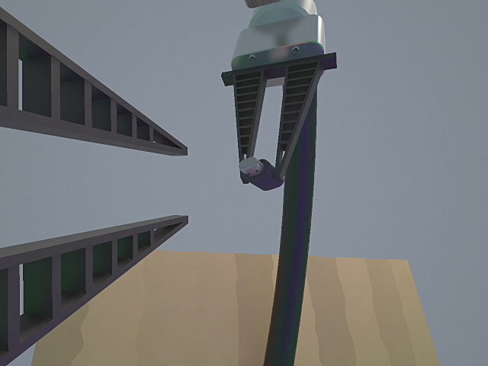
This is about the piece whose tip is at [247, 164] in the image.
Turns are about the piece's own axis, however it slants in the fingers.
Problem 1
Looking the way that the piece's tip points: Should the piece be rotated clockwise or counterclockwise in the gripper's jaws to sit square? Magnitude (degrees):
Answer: Counterclockwise, 16 degrees

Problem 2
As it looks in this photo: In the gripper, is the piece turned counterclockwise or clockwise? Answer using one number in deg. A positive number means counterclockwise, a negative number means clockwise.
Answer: 16
